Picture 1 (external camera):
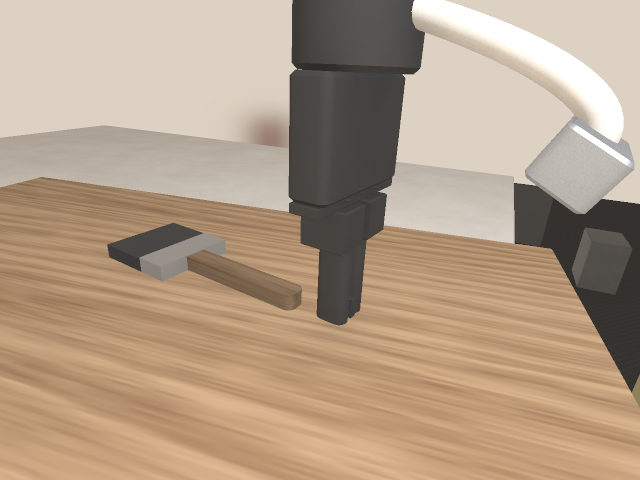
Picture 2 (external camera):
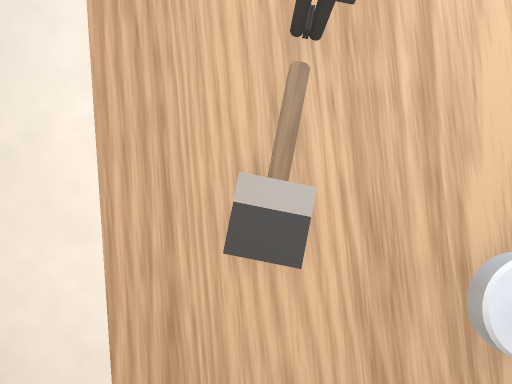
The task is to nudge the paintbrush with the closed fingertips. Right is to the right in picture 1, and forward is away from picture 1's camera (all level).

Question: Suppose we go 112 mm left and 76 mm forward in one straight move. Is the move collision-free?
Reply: No.
